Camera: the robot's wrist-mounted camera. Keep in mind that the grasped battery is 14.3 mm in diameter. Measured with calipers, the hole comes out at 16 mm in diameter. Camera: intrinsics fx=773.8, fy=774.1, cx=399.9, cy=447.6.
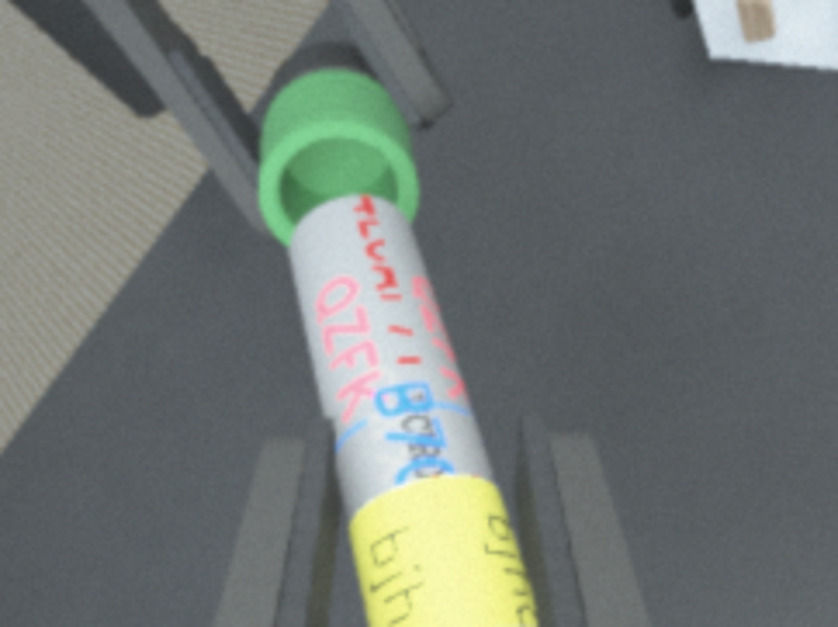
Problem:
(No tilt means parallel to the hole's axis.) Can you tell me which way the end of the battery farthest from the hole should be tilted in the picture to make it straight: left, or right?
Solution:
Left

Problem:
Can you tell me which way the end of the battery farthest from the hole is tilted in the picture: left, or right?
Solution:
Right

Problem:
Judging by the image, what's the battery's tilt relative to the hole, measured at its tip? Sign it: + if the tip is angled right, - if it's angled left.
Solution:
-8°

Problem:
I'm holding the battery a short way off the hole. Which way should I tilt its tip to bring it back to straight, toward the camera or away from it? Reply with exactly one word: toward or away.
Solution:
away

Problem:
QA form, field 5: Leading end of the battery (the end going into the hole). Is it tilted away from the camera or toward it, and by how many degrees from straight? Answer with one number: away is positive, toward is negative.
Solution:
-8°

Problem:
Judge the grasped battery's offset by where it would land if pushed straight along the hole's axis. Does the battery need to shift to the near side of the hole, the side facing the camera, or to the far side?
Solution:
far

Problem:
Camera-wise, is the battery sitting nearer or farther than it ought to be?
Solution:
nearer

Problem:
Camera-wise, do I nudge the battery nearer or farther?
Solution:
farther

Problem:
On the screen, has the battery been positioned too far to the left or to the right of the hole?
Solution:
It has been positioned too far to the right.
